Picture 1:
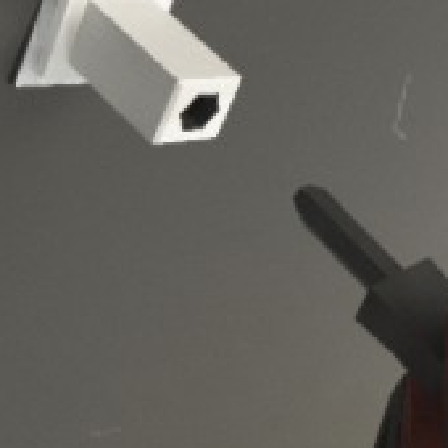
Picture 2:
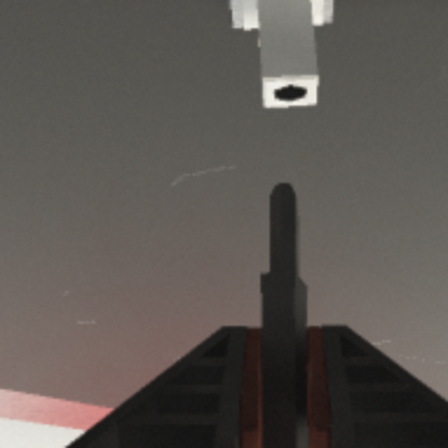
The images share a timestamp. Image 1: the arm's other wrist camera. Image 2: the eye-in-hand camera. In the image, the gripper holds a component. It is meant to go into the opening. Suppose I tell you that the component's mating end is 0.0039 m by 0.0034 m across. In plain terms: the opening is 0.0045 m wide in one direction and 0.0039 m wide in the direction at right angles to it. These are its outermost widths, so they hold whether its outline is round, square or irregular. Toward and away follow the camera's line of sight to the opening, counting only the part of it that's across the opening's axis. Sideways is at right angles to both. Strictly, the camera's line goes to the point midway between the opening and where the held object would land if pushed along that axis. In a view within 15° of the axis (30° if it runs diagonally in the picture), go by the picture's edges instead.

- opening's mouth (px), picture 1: (200, 112)
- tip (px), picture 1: (301, 193)
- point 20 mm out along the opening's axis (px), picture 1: (342, 244)
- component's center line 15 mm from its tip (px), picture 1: (407, 302)
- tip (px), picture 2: (283, 186)
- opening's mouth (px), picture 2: (290, 93)
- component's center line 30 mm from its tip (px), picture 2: (285, 417)
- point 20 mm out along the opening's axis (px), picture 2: (301, 237)
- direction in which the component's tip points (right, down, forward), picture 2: [-0.01, -0.94, 0.34]
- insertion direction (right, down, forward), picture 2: [-0.07, -0.94, 0.34]
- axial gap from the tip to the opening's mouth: 1.1 cm
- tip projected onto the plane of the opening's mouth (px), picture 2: (278, 108)
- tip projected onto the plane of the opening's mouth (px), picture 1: (225, 123)

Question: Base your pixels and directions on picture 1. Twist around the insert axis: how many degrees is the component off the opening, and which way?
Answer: 13°, counterclockwise

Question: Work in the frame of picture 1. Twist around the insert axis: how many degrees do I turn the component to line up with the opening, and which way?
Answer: 13°, clockwise

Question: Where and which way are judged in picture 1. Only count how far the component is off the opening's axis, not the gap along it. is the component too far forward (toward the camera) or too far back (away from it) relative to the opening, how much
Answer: too far back, 4 mm

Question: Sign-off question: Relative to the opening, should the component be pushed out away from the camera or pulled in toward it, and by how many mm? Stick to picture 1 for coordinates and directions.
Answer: In toward the camera, 4 mm

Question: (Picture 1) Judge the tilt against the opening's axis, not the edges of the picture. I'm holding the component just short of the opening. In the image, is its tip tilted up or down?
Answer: Up

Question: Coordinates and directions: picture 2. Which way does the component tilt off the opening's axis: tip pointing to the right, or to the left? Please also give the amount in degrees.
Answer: right, 4°

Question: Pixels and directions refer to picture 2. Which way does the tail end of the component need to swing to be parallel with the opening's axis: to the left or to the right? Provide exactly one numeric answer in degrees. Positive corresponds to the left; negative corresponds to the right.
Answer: -4

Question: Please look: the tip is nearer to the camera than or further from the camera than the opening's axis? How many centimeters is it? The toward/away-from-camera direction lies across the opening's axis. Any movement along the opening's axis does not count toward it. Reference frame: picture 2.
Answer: further, 0.4 cm
